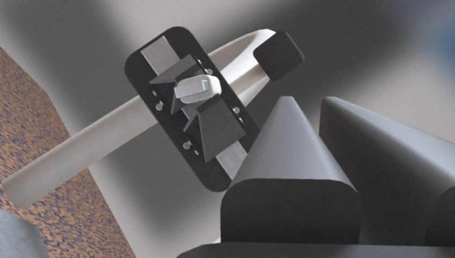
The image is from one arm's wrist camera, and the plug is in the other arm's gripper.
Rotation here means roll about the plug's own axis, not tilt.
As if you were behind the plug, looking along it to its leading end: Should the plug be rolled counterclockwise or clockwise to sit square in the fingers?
clockwise
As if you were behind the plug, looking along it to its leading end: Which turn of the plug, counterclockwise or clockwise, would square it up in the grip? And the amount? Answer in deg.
clockwise, 21°
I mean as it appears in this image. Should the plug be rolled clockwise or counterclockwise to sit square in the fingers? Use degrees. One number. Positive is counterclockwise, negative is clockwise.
21
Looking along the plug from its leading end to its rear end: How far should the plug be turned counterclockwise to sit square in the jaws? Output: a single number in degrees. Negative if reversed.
21
